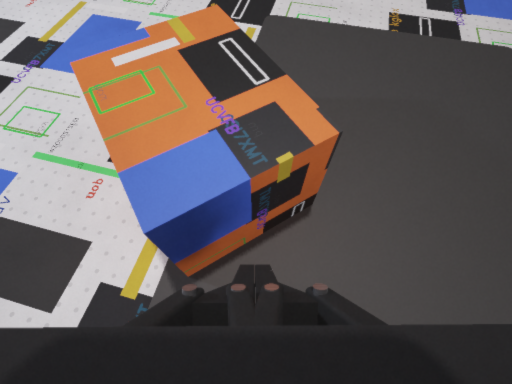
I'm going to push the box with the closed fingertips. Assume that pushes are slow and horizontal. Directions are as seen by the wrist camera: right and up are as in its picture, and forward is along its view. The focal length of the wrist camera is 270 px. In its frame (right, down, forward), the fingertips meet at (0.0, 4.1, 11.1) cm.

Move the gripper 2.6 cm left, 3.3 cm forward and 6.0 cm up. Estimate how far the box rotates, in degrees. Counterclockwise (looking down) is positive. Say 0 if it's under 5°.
0
